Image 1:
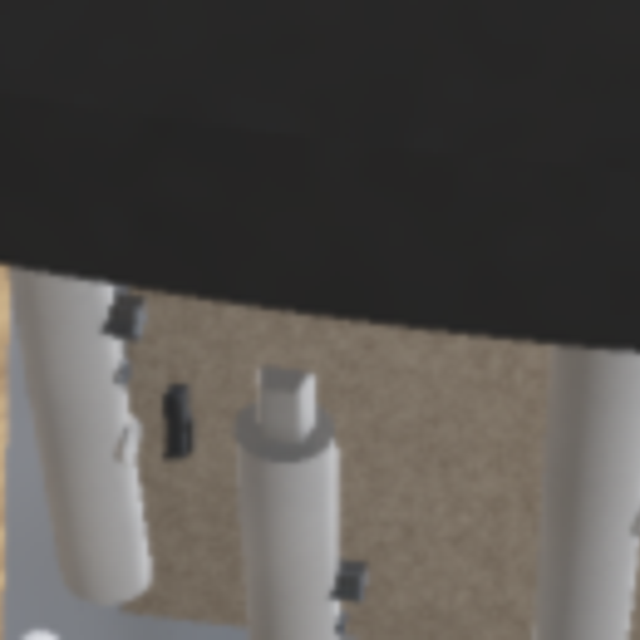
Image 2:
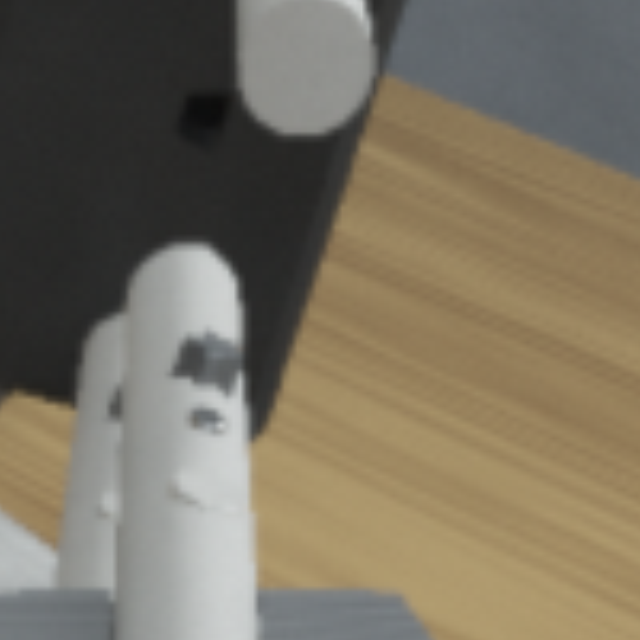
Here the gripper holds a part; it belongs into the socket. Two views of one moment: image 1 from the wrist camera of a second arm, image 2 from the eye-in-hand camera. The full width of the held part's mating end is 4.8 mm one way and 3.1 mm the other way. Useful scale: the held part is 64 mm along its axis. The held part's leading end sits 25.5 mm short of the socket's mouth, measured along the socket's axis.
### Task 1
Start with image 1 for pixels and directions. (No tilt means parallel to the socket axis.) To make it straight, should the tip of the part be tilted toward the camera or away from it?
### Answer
The tip should be tilted 2° away from the camera.
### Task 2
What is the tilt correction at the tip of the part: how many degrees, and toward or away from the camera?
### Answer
2° away from the camera
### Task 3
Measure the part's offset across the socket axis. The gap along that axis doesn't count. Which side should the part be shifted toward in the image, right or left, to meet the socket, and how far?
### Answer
Right, 3.7 mm
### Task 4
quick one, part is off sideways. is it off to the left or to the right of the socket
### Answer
to the left
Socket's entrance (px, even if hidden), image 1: (318, 150)
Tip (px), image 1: (282, 379)
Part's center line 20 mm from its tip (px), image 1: (288, 525)
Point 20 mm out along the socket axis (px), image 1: (325, 336)
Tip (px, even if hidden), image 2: (181, 269)
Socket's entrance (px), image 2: (203, 118)
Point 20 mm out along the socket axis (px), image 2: (201, 199)
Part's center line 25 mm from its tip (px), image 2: (183, 416)
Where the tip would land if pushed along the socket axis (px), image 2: (185, 159)
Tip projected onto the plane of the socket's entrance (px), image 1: (268, 147)
